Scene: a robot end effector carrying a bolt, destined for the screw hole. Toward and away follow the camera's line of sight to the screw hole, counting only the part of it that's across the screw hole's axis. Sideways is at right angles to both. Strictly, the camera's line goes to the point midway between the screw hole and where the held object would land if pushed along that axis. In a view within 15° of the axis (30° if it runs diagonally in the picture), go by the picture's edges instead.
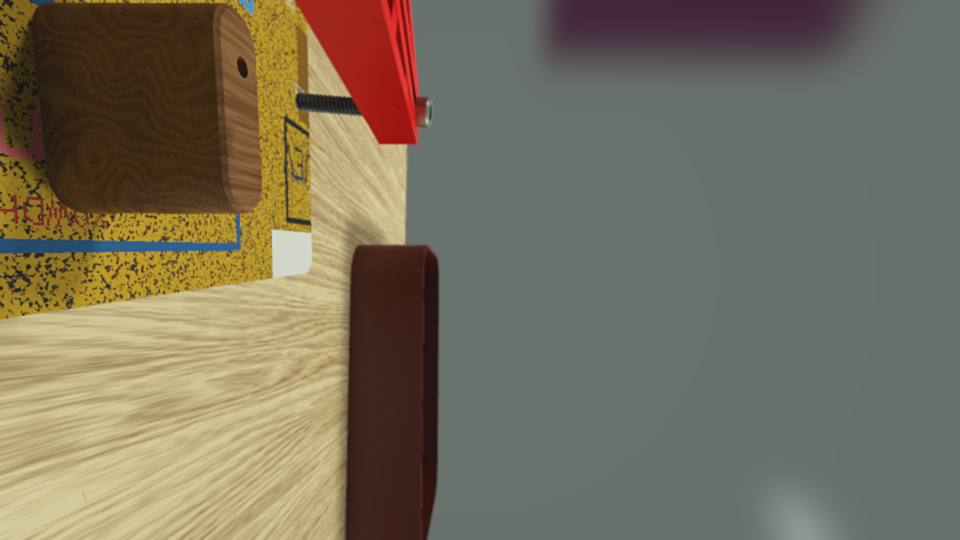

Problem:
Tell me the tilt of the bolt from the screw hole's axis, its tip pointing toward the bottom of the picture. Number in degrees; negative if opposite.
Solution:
-4
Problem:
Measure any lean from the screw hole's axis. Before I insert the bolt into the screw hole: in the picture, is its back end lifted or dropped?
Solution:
Dropped
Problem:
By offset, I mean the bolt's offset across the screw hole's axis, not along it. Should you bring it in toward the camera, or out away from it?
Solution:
Out away from it
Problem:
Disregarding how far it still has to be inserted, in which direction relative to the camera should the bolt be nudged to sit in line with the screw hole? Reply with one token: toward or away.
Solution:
away
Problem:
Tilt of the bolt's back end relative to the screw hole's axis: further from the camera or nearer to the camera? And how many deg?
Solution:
nearer, 7°
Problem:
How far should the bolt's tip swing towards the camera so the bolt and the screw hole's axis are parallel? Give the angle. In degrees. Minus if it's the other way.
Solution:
7
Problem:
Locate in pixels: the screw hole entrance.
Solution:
(242, 67)
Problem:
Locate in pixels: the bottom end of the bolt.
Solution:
(299, 101)
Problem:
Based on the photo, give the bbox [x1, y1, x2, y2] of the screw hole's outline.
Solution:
[237, 56, 247, 78]
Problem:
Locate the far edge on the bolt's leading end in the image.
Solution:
(303, 101)
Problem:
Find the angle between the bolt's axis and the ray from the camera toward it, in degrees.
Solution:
63°
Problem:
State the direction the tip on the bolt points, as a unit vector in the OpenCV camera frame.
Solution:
[-0.99, -0.11, 0.08]
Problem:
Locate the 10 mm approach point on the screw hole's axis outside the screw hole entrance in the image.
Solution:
(286, 67)
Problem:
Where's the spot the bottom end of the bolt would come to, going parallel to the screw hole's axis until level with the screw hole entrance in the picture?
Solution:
(235, 101)
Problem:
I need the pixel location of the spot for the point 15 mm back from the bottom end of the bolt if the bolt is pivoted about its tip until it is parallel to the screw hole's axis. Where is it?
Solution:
(367, 102)
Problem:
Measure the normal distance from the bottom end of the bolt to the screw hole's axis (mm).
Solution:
9 mm
